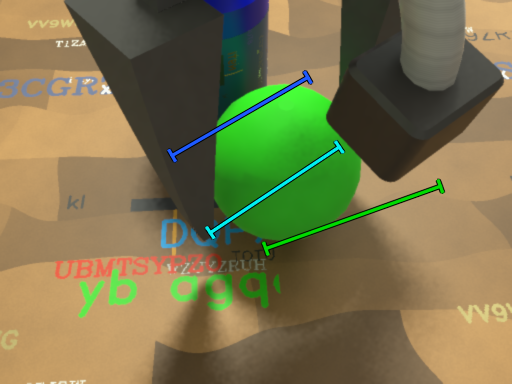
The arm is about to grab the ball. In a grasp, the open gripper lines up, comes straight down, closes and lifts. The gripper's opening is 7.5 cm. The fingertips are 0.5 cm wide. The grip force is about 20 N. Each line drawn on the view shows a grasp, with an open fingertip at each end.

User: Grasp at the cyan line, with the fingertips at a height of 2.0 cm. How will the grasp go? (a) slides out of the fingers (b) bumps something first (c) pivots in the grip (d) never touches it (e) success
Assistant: e
